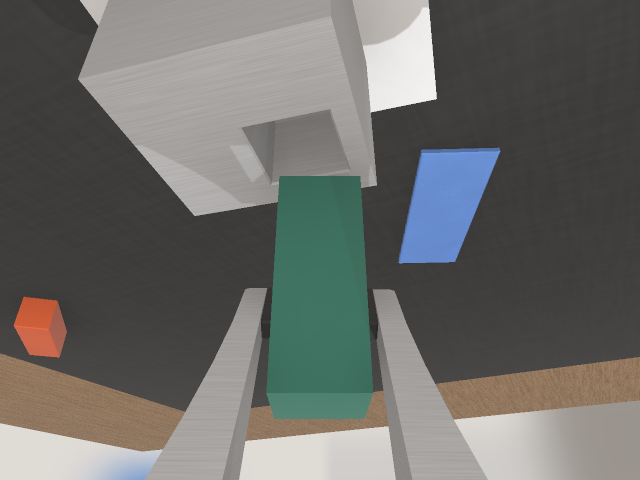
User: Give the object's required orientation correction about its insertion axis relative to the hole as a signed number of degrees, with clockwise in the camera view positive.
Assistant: -15.4°
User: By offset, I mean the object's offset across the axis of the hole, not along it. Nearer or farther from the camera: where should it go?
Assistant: nearer
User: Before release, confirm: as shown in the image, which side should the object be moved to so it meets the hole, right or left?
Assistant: Left
